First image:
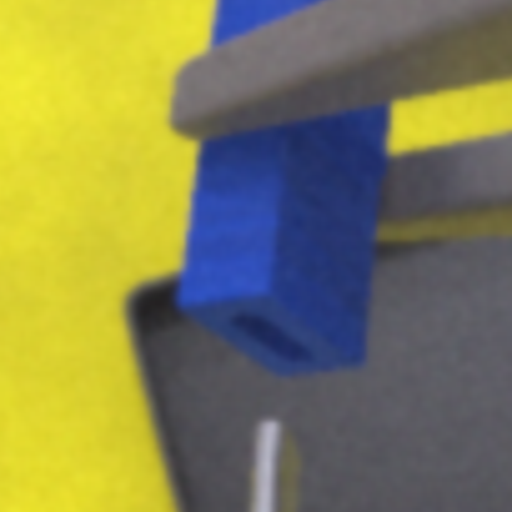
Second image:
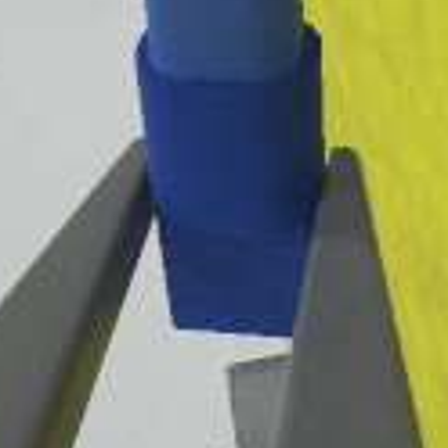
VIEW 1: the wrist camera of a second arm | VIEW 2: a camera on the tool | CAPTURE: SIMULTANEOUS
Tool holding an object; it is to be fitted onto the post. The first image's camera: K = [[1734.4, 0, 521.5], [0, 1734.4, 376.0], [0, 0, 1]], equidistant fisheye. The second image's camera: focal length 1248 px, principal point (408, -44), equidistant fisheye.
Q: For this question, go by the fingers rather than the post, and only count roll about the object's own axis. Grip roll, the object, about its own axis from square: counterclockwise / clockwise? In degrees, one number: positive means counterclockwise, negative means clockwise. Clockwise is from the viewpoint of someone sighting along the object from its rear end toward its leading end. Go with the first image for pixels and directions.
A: 0
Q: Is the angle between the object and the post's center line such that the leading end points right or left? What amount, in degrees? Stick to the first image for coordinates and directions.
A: left, 1°
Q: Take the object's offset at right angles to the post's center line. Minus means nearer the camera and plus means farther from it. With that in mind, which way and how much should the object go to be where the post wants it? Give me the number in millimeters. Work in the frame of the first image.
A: +1.3 mm
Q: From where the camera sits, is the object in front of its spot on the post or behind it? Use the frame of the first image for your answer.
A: in front
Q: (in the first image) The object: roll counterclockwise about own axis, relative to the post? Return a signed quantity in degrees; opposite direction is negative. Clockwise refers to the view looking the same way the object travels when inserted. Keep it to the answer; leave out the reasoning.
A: -22
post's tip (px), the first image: (280, 442)
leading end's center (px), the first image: (273, 338)
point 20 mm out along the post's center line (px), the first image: (295, 255)
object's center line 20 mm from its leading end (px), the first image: (292, 158)
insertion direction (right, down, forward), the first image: [-0.03, 0.94, -0.35]
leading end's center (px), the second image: (250, 308)
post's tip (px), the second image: (268, 363)
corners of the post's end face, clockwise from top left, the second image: (225, 364), (306, 349), (311, 362), (228, 378)
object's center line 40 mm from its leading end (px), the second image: (229, 67)
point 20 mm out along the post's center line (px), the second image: (258, 259)
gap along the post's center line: 10.3 mm
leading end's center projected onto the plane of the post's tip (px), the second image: (255, 360)
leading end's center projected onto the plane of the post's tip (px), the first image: (265, 437)
